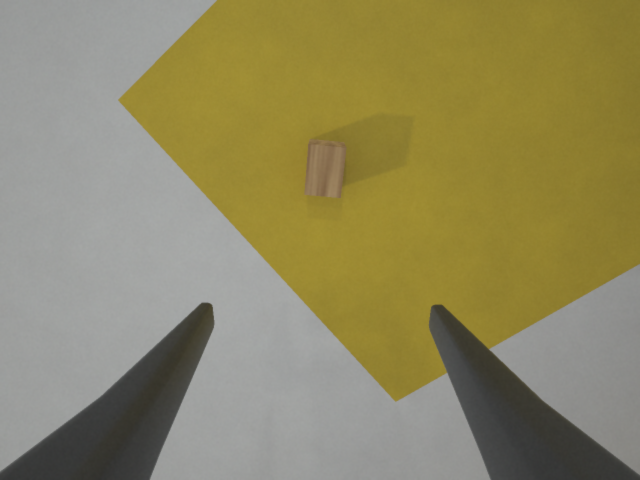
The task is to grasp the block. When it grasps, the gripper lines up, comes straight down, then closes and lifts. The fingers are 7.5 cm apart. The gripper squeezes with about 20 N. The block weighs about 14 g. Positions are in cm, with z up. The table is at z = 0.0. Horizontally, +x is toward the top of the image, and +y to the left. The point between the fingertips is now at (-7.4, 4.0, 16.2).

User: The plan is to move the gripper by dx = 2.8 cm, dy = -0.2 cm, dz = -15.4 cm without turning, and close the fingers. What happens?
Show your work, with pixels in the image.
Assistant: Open fingertips: (271, 159) and (378, 159)
Their height above the table: 0.8 cm
Way in: clear.
The fingers overlap it by 2.2 cm from their tips.
Width at the pads: 2.4 cm
Once gripped, the pads press on it head-on.
Weight: about 14 g
Center of mass: (324, 167), 0.4 cm horizontally from the middle of where it's gripped
The pads can hold that.
Answer: It's held firmly, and lifts cleanly.
